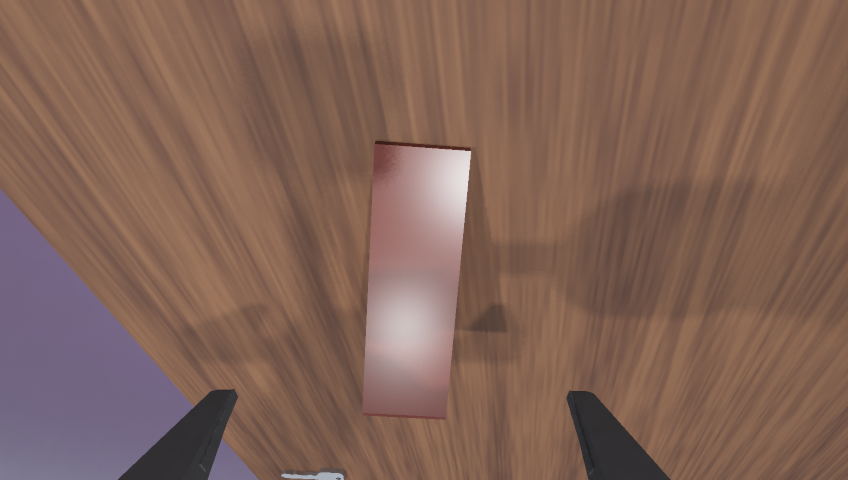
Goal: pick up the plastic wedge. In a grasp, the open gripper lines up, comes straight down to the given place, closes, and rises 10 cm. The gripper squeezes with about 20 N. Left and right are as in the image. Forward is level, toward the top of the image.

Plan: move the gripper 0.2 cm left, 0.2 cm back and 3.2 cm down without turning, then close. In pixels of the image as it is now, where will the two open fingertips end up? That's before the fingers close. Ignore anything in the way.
(265, 319) and (536, 319)

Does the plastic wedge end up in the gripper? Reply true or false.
false

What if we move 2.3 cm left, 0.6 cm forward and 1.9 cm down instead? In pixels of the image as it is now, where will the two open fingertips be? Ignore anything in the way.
(188, 332) and (488, 333)

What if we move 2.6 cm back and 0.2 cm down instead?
(258, 428) and (550, 430)
